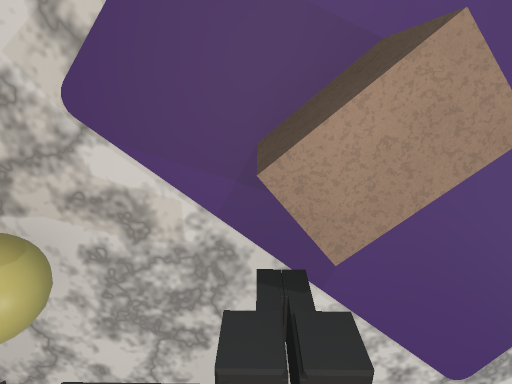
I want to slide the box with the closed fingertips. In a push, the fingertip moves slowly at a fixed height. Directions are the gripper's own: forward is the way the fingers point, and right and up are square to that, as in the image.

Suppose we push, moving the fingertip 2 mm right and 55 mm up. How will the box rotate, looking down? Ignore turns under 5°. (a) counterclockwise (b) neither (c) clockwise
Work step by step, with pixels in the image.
The push goes from (280, 290) to (290, 170).
In the image, it goes mostly up.
The center of mass is at (362, 139).
The push's line passes left of the center of mass.
Pushing up, left of the center of mass, turns it clockwise.
Answer: c
